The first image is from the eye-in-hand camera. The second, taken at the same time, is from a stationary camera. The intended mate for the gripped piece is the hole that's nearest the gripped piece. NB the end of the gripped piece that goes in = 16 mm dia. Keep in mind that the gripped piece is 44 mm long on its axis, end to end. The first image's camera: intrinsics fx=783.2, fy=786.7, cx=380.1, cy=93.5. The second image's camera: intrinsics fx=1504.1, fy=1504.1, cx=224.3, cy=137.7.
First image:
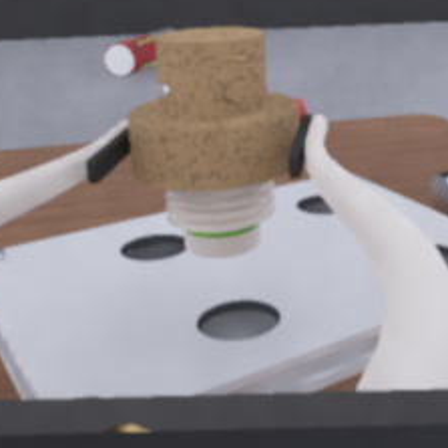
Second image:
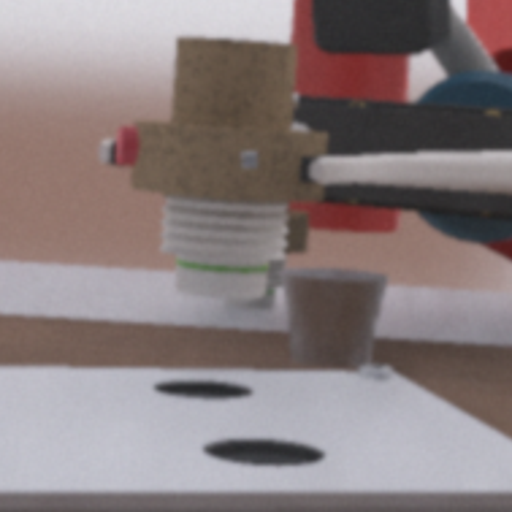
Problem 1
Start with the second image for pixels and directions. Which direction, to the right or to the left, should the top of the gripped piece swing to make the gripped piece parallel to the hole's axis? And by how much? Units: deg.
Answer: left, 1°
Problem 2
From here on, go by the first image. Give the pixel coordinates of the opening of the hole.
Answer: (238, 319)
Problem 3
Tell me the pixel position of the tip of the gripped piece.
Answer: (224, 243)
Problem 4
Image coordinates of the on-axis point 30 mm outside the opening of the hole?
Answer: (233, 186)
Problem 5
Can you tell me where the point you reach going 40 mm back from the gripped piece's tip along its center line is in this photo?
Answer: (211, 56)
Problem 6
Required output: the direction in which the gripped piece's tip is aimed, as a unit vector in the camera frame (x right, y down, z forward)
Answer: [0.02, 0.98, 0.21]
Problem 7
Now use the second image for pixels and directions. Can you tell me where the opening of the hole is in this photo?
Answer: (203, 389)
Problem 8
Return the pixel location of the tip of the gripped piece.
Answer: (220, 292)
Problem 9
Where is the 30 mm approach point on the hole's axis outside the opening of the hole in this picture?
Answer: (211, 220)
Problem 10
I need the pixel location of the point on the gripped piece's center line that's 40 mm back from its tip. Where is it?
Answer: (235, 66)
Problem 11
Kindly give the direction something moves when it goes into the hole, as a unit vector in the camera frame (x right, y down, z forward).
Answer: [-0.05, 1.00, 0.02]
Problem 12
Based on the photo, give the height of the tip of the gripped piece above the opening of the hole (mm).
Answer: 17 mm
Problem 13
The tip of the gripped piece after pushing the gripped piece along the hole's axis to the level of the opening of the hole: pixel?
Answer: (215, 391)
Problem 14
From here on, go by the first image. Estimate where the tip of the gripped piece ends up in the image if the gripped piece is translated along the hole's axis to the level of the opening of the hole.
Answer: (227, 319)
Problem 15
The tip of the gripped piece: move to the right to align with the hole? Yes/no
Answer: yes
